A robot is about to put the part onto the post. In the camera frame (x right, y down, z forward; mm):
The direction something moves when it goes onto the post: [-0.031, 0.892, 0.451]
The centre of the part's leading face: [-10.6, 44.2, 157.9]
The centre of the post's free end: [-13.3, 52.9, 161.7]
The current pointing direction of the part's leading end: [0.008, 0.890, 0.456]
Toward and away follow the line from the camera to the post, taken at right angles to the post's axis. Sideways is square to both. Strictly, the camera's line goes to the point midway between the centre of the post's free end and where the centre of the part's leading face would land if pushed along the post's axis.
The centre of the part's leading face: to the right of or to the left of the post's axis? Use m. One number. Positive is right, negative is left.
0.0024
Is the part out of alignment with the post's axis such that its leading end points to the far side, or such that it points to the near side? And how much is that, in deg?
0°
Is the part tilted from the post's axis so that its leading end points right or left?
right
